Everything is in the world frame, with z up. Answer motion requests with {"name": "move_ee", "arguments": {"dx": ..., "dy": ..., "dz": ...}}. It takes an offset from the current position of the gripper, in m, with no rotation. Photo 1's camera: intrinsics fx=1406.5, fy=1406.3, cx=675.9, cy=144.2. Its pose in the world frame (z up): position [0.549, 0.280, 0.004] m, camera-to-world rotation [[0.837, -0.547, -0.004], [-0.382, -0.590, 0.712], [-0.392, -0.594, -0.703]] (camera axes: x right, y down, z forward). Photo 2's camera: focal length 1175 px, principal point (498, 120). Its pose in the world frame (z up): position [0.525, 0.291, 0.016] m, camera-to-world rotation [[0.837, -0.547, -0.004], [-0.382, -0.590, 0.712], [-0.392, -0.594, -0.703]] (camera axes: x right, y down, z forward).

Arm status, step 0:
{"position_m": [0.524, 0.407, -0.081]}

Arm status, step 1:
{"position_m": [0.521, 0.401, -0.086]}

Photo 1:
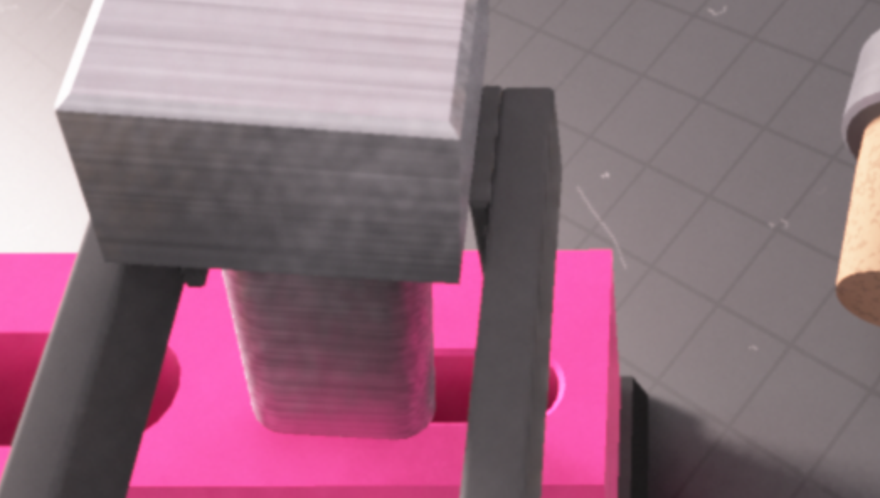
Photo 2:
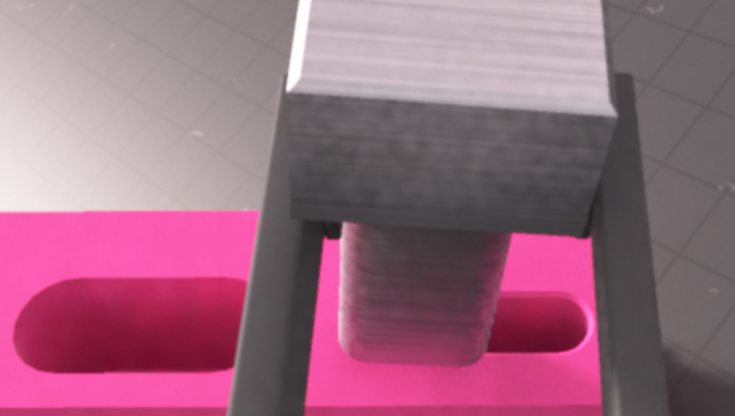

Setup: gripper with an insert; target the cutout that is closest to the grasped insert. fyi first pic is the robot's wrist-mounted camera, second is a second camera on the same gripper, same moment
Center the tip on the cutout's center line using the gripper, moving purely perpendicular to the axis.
{"name": "move_ee", "arguments": {"dx": 0.014, "dy": -0.003, "dz": -0.006}}
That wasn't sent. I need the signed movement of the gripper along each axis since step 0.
[-0.003, -0.006, -0.005]
